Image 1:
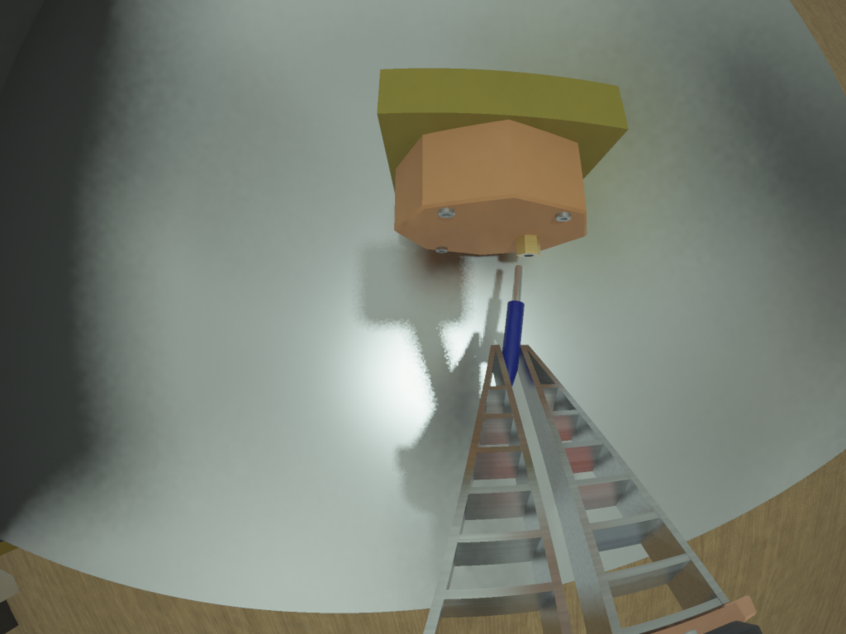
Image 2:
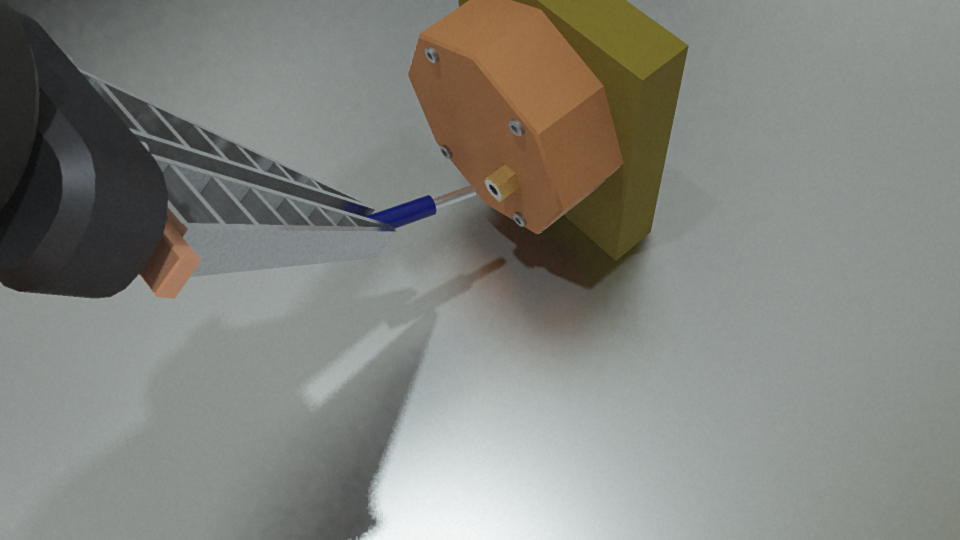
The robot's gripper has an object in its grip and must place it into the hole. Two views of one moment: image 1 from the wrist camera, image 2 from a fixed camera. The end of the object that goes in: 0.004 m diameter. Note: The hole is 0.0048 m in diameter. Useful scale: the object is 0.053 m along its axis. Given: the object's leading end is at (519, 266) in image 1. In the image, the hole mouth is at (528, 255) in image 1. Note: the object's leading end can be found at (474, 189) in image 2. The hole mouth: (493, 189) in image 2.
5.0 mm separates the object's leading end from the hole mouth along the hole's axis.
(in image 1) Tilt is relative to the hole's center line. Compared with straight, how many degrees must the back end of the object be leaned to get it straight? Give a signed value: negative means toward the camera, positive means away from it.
+17°
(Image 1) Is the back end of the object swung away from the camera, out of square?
No
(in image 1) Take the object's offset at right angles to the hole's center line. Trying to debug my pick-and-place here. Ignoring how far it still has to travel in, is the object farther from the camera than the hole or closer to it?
Closer
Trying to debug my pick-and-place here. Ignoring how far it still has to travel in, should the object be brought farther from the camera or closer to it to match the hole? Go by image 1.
Farther
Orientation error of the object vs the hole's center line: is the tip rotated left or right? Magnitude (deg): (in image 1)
Right, 6°
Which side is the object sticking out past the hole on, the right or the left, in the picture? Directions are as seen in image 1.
left
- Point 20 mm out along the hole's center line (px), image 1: (530, 300)
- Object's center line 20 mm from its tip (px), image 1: (515, 308)
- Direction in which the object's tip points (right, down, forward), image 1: [0.17, -0.93, 0.32]
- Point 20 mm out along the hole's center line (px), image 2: (450, 221)
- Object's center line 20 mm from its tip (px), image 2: (426, 206)
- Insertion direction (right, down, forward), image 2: [0.75, -0.59, 0.28]
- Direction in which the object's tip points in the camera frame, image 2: [0.84, -0.33, 0.42]
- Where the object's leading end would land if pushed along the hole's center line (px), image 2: (485, 181)
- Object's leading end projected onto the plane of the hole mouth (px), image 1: (519, 255)
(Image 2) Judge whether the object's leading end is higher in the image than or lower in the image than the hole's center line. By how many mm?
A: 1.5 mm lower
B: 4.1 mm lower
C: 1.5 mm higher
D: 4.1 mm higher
D
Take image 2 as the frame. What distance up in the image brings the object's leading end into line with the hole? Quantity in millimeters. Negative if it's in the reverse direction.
-4.1
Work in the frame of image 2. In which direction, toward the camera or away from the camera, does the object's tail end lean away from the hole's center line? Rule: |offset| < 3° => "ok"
Toward
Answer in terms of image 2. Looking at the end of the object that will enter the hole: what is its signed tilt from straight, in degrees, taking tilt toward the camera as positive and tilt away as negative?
-8°
